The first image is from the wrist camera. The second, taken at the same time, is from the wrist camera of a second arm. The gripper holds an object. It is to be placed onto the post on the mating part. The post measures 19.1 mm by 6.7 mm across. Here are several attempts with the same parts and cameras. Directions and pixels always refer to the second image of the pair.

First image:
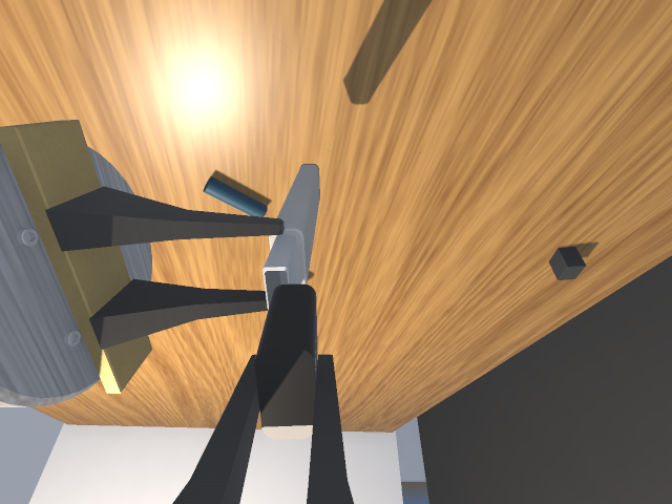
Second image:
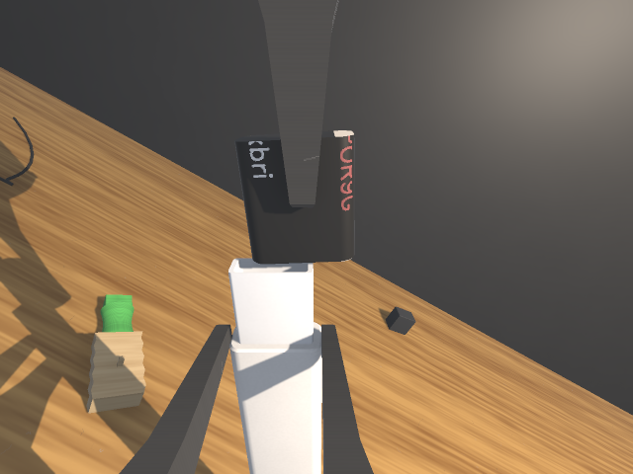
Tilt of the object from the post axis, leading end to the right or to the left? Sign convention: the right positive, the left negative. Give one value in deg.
2.8
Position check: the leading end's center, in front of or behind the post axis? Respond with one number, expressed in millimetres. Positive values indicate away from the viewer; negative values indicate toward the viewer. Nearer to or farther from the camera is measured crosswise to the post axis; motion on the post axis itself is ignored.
4
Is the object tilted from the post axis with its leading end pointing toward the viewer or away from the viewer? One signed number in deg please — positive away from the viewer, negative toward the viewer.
-2.8
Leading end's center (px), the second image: (304, 251)

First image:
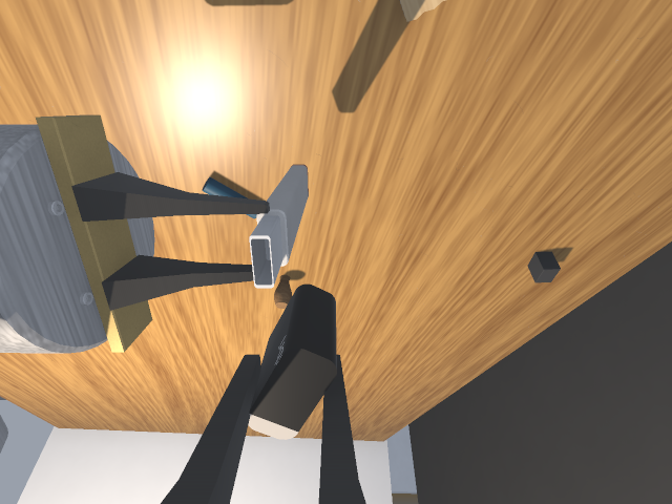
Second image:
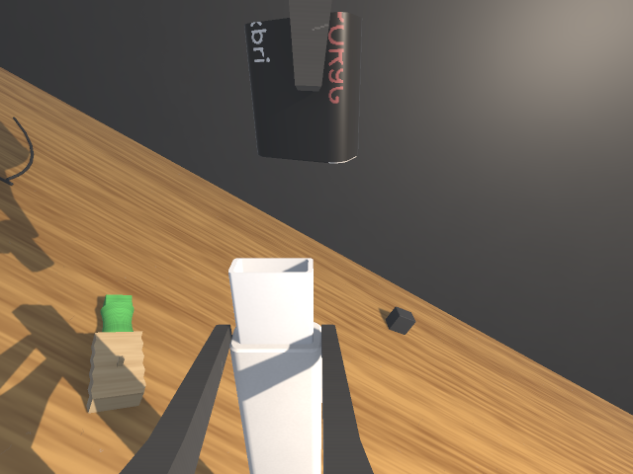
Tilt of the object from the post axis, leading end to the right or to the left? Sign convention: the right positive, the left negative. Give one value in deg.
1.4
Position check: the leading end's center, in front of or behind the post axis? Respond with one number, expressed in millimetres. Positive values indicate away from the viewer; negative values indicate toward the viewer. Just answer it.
14
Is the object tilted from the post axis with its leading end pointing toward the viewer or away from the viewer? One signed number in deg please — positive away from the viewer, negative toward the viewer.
-0.7
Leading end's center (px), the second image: (306, 155)

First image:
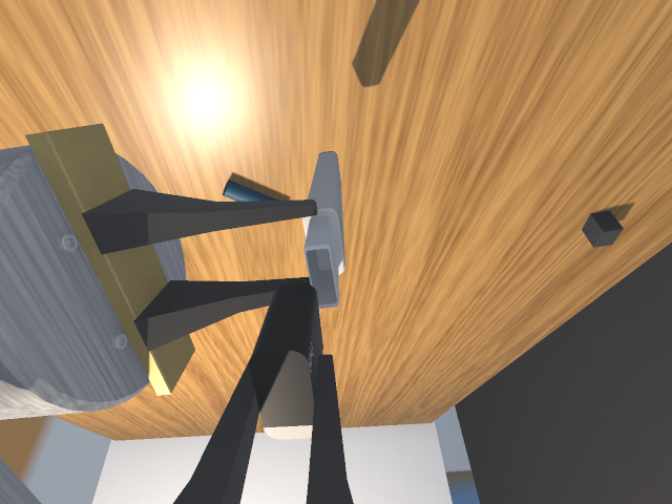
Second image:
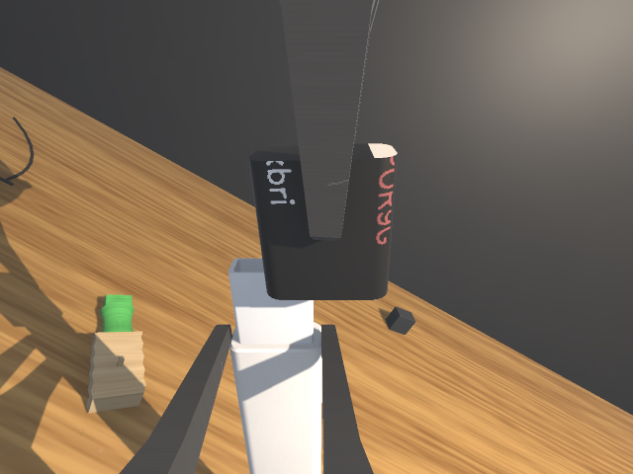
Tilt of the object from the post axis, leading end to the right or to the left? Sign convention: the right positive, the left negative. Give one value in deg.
2.3
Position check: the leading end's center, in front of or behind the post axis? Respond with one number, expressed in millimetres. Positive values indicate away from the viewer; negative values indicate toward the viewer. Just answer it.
-9
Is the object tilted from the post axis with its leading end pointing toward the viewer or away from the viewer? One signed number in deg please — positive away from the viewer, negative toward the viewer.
0.1
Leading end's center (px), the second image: (326, 283)

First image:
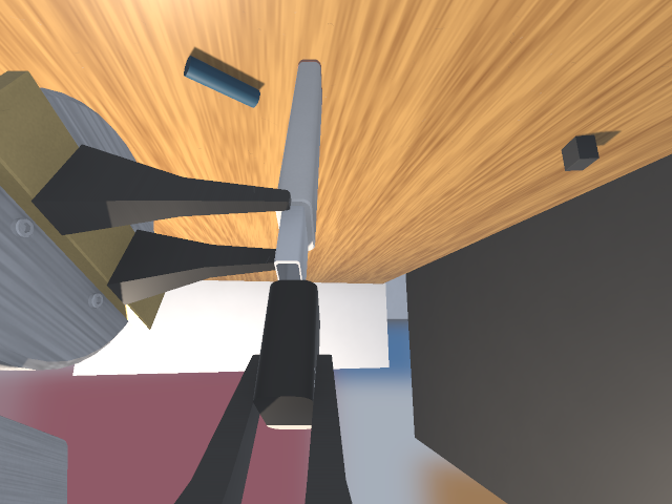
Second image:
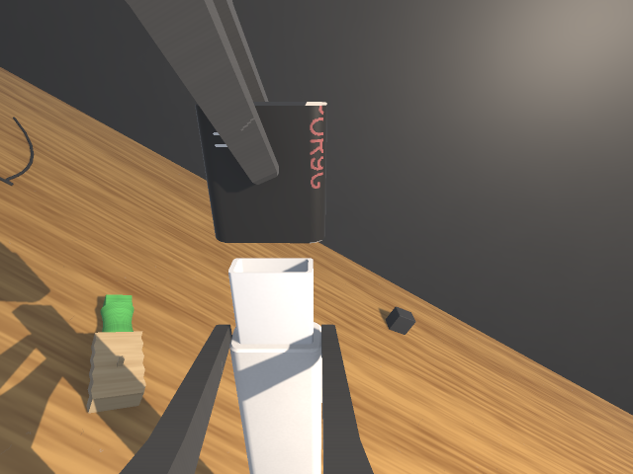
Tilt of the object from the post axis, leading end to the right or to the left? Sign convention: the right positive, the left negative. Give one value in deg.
0.0
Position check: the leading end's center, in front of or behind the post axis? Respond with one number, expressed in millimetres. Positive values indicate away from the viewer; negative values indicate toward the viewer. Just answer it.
2
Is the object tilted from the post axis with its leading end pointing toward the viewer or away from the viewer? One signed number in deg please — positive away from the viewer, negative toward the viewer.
0.0
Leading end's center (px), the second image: (272, 231)
